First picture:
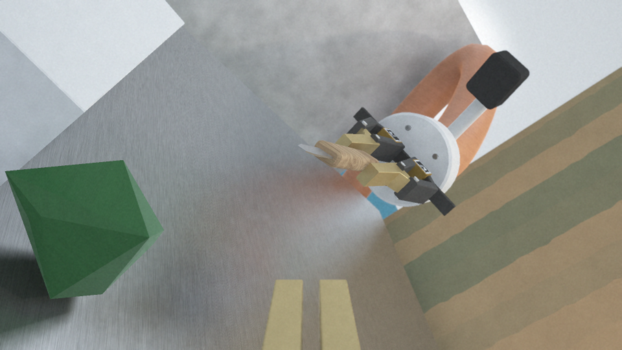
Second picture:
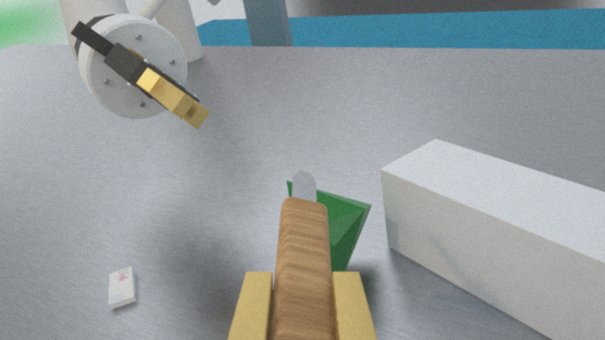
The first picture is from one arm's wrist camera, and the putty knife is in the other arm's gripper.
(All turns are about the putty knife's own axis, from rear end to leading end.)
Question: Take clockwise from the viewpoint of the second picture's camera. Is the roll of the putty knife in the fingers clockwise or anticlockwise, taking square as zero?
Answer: Clockwise

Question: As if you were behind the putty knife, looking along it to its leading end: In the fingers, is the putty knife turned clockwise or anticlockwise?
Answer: Clockwise
